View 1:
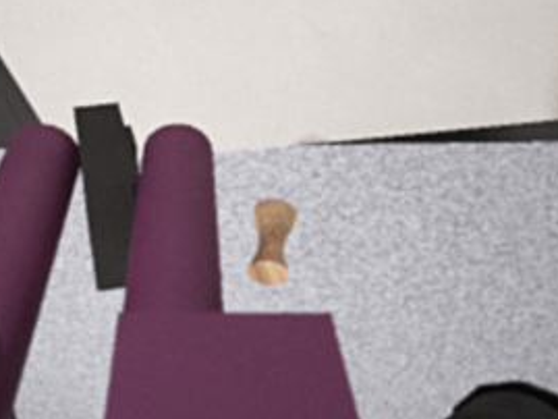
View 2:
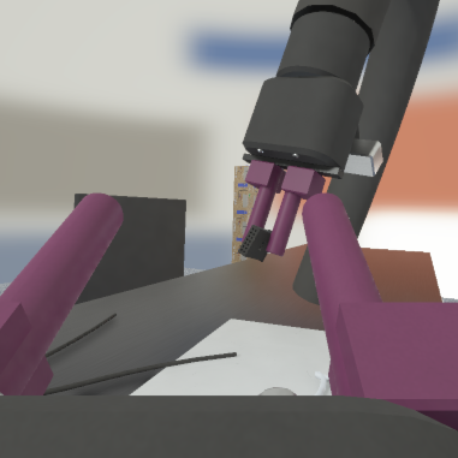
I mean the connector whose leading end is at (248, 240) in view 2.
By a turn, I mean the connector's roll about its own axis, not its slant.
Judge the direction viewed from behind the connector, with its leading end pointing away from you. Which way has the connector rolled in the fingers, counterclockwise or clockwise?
counterclockwise
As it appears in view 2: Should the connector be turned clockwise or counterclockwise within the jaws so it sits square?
counterclockwise
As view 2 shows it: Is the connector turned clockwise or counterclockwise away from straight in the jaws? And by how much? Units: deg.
clockwise, 13°
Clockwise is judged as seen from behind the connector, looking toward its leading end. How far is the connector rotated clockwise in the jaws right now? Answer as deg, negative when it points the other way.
-13
